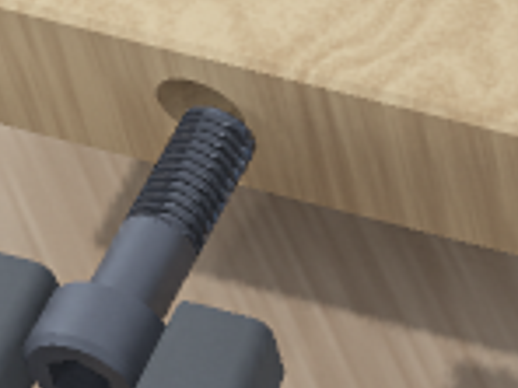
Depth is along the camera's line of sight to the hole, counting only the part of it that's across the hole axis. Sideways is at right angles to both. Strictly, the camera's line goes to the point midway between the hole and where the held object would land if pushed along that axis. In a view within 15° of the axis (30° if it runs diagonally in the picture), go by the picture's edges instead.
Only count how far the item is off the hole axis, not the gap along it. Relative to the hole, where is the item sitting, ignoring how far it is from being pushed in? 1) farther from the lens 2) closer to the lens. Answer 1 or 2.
2
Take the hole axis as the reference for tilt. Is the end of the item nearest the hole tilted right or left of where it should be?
right
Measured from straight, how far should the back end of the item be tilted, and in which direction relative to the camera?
4°, away from the camera
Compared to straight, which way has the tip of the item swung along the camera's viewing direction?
Away from the camera
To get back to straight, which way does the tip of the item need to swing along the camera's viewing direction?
Toward the camera
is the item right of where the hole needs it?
yes
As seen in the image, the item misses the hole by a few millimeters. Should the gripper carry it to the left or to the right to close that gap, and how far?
To the left, 2.7 mm
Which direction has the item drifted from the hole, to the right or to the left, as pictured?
It has drifted to the right.
